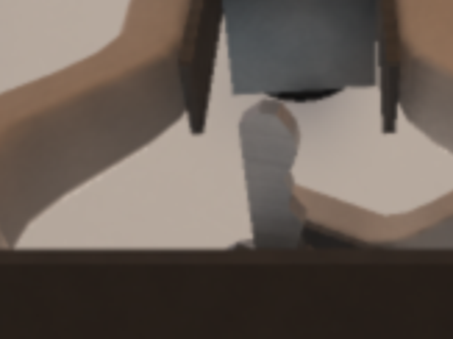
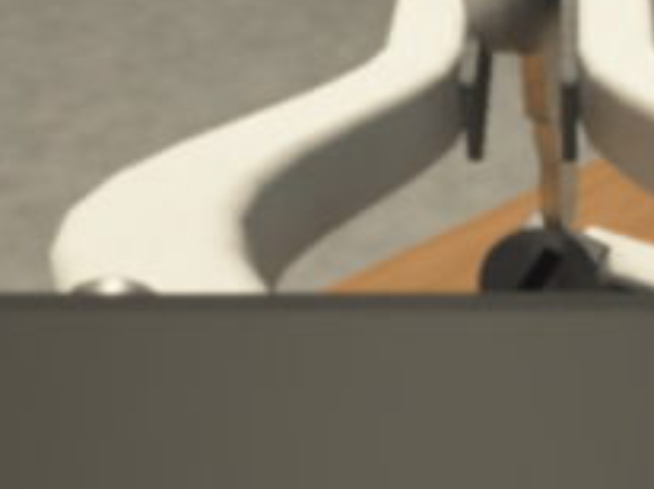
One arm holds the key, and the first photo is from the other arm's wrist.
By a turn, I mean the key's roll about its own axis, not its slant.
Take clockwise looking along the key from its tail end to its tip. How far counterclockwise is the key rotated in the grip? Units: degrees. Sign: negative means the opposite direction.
-13
